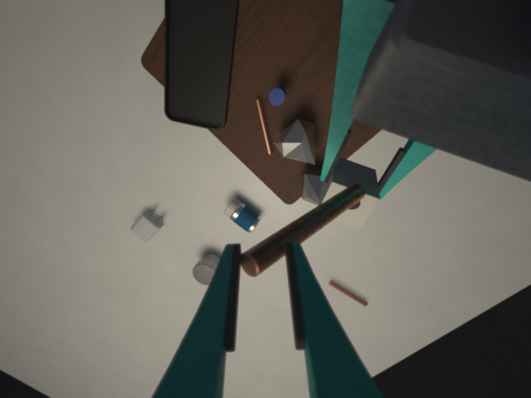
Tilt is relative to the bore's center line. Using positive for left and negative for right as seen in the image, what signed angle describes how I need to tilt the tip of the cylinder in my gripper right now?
26°
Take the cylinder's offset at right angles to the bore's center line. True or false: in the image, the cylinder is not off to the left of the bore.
True
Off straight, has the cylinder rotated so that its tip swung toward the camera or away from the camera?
Away from the camera
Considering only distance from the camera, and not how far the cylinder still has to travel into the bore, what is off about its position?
It is too close to the camera
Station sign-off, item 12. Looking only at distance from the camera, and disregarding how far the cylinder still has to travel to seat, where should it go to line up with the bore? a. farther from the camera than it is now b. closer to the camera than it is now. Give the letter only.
a
